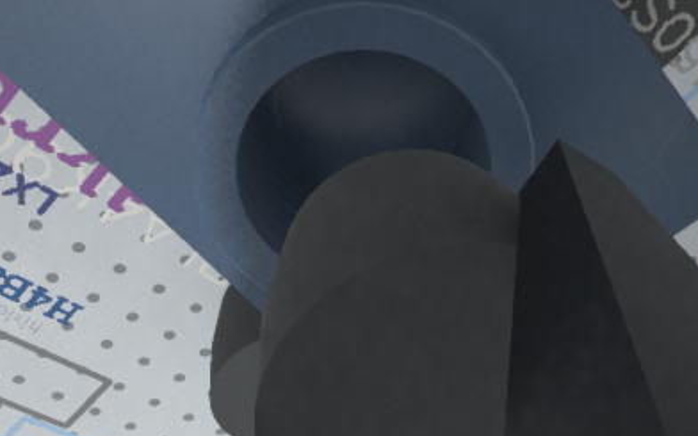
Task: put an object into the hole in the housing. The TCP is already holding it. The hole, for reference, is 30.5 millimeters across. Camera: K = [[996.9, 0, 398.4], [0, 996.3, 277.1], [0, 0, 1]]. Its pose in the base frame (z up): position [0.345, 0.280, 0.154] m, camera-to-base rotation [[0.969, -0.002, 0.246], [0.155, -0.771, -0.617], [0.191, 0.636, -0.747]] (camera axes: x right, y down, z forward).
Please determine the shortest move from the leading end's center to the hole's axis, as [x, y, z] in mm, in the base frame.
[-3.8, 0.2, -0.7]
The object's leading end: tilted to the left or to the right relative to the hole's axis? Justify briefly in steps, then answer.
Leading end at (405, 261)
20 mm back along its center line: (441, 378)
If it were straight, that would be at (417, 375)
The difference has a component of 24.0 px to the right
At about 11.77 px/mm, that's 24.0 / 11.77 = 2.0 mm
Its rear end leans asin(2.0 / 20) = 6° that way, so its leading end points to the left
Answer: Left
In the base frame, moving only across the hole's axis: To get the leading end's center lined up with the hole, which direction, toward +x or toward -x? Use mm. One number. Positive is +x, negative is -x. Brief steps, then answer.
Move to the right ≈ -3.8 mm, along [0.97, 0.20, 0.14]
Move further from the camera ≈ -1.0 mm, along [0.18, -0.97, 0.19]
x: -3.8 × 0.97 + -1.0 × 0.18 = -3.9 mm
Answer: -3.9
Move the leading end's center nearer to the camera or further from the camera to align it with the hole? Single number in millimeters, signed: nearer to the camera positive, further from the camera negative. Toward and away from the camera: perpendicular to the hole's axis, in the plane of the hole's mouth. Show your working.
Leading end at (405, 261), hole at (364, 174)
Gap along the axis ≈ 20.0 mm
Pushed straight in, it lands at (396, 180)
Its miss has a component of 7.7 px further from the camera
Scale that way ≈ 7.68 px/mm
Offset = 7.7 / 7.68 = 1.0 mm
Answer: 1.0
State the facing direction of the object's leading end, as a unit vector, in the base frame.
[0.06, -0.15, -0.99]
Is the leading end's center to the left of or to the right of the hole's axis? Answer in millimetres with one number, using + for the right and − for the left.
3.8
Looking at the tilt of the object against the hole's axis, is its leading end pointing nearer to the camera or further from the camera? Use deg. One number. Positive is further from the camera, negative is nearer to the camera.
-2
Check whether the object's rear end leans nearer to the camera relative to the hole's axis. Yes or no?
No
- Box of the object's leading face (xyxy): [283, 149, 523, 360]
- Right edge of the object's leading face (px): (523, 246)
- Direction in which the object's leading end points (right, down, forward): [-0.15, -0.51, 0.85]
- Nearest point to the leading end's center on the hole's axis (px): (367, 255)
